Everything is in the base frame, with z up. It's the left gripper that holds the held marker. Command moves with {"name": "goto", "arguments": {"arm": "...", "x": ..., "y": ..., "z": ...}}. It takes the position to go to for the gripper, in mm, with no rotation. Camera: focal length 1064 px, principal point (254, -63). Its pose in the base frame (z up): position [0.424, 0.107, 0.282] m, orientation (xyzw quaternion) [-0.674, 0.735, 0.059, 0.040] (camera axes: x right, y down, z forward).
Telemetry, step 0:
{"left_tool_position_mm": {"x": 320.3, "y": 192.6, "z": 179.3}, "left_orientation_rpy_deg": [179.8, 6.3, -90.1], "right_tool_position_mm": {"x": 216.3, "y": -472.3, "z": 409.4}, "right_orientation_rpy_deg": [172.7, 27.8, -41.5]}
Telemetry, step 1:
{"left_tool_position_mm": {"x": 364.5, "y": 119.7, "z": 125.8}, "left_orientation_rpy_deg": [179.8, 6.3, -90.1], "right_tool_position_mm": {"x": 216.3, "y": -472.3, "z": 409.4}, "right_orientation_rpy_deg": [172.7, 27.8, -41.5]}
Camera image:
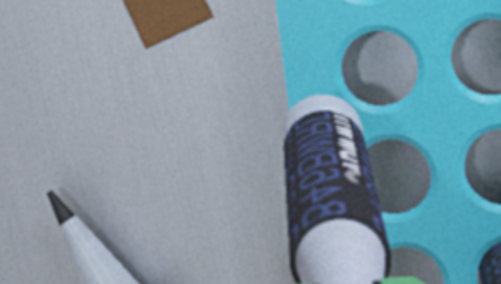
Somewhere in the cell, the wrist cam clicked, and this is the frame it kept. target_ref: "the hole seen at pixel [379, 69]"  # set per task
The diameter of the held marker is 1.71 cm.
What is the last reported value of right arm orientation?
[172.7, 27.8, -41.5]

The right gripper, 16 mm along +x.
{"name": "goto", "arguments": {"arm": "right", "x": 232.3, "y": -472.3, "z": 409.4}}

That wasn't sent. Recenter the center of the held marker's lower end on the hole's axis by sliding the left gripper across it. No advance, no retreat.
{"name": "goto", "arguments": {"arm": "left", "x": 372.3, "y": 107.5, "z": 125.8}}

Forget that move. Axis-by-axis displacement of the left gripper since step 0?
{"x": 44.2, "y": -72.9, "z": -53.5}
